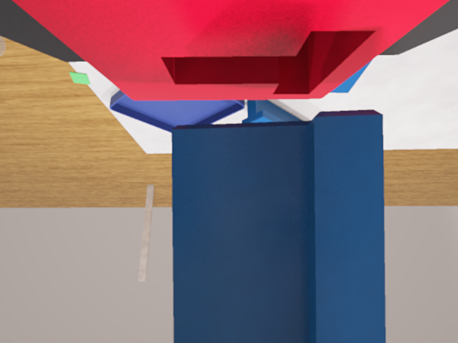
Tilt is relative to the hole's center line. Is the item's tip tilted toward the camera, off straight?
Yes.

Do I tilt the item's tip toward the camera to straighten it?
No.

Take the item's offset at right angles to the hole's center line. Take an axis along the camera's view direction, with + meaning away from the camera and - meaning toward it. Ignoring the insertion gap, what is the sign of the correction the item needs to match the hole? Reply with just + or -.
+

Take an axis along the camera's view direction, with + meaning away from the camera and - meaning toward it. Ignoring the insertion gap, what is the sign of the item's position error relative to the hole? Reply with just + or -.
-

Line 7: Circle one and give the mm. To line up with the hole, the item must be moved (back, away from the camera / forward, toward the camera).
Back, away from the camera, 1.0 mm

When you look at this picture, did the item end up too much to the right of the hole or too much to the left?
right
